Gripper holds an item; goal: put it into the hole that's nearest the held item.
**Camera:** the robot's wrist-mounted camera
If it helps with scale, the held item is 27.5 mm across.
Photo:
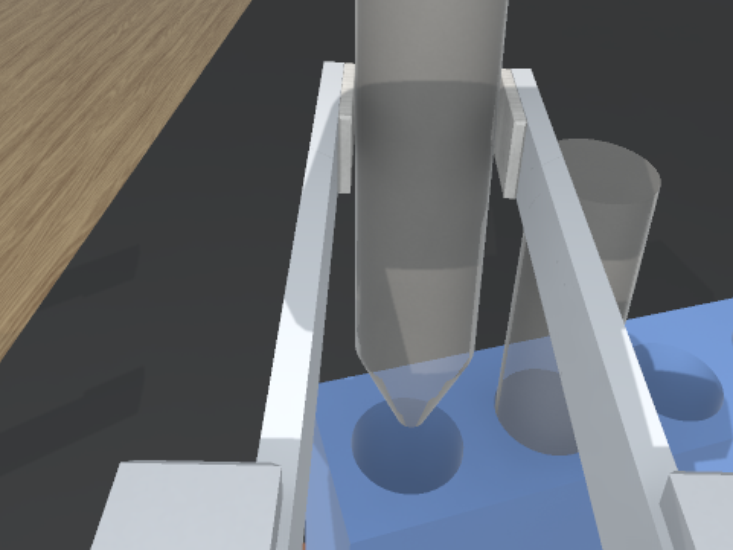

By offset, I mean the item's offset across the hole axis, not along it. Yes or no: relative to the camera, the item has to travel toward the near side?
No
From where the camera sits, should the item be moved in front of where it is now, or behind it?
behind
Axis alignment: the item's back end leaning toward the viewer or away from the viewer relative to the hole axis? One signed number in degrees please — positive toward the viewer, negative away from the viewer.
+1
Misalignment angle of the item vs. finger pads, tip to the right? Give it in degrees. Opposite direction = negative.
+1
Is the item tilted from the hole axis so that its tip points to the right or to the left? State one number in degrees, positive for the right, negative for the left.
+2
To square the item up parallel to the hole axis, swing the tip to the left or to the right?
left
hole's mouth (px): x=407, y=442
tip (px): x=411, y=415
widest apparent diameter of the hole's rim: 113 px
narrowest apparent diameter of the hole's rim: 95 px
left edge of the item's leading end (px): x=397, y=413
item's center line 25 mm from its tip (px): x=414, y=338
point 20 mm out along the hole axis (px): x=413, y=385
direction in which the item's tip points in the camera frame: [-0.02, 0.89, 0.45]
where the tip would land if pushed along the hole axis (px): x=407, y=447
